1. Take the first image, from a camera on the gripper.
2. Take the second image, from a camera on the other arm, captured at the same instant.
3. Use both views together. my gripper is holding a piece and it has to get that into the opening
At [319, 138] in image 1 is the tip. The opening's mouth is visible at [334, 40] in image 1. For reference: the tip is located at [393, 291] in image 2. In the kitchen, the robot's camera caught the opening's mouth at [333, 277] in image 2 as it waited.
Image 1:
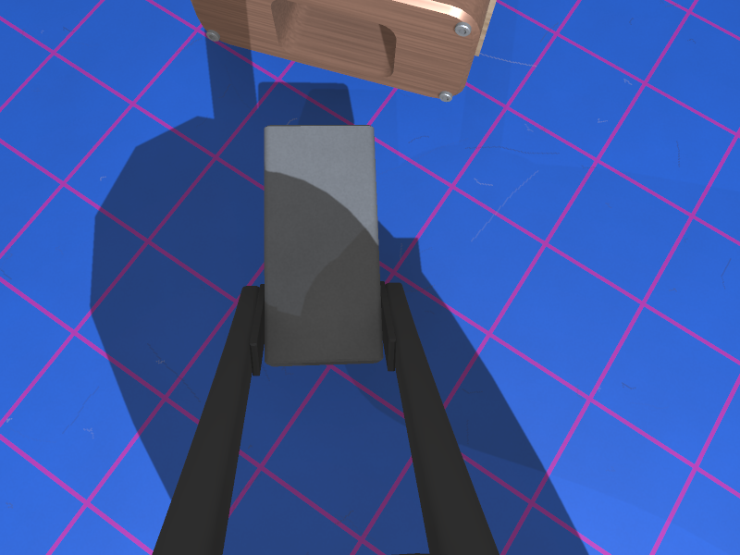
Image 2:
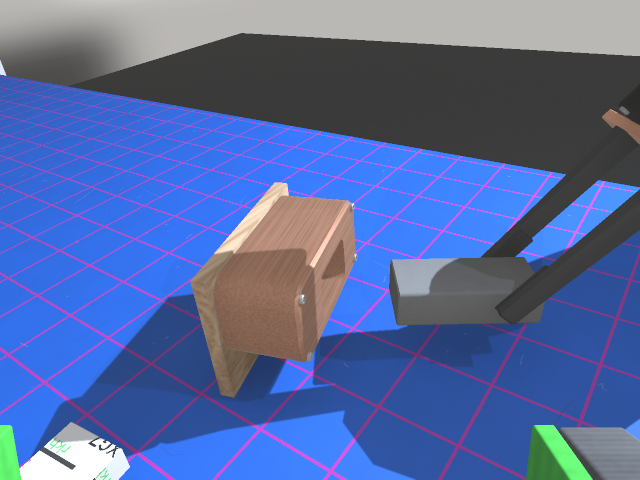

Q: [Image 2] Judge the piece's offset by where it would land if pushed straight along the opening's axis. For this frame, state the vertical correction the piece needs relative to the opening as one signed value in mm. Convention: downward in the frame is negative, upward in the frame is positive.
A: +3.4 mm
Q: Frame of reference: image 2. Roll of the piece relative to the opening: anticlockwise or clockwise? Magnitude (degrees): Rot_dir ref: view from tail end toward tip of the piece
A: Clockwise, 3.6 deg
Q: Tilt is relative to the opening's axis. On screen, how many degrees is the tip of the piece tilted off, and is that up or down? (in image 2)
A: 8.4°, down
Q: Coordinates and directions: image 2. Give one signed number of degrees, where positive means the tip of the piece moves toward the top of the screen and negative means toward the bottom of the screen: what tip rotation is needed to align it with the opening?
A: 8.4
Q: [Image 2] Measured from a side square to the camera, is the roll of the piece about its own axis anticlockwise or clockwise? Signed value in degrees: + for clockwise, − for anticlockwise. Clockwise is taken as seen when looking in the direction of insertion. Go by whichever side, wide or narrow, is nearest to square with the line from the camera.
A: -35.0
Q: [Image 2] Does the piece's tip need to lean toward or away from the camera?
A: It needs to lean away from the camera.
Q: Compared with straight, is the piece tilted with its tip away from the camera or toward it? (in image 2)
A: It's tilted with its tip toward the camera.
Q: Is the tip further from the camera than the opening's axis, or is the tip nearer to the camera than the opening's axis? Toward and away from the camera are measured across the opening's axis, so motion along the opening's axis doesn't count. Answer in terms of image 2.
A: Further
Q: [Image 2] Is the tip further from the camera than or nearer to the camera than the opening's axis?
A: Further
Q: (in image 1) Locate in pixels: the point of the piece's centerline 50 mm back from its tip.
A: [322, 285]
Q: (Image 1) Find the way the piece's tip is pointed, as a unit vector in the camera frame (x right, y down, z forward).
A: [-0.04, -0.98, 0.19]
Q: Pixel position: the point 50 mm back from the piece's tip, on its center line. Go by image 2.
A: [486, 289]
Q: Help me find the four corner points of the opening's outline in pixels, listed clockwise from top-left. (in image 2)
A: [342, 235], [345, 275], [324, 322], [319, 279]
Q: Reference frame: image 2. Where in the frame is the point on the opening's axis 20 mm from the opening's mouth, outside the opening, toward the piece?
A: [369, 282]
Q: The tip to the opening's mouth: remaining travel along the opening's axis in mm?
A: 31.8 mm
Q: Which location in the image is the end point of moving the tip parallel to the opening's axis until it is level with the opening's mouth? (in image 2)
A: [336, 284]
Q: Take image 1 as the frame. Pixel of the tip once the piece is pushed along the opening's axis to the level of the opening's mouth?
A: [347, 58]
